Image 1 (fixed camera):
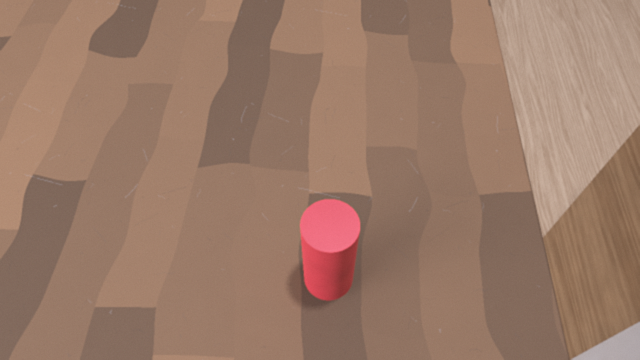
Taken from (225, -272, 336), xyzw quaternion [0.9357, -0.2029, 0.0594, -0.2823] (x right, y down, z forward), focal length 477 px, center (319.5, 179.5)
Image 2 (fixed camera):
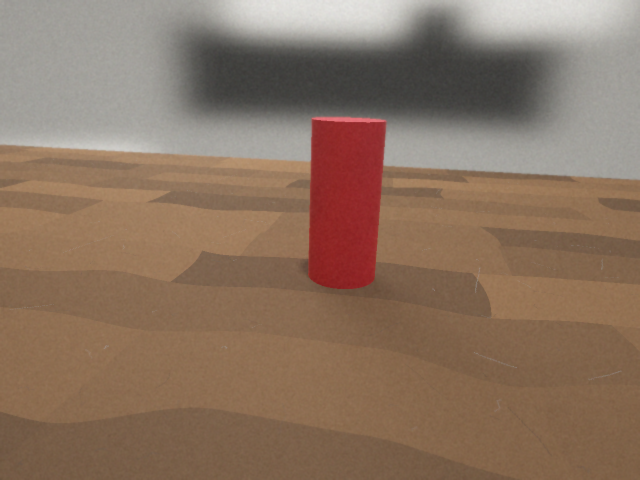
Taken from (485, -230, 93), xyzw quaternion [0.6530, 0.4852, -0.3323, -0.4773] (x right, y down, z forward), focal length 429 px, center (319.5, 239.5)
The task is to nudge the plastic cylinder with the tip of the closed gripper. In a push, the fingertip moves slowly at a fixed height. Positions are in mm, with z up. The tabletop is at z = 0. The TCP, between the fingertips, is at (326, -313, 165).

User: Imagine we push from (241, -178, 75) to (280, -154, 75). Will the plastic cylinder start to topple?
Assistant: Yes.
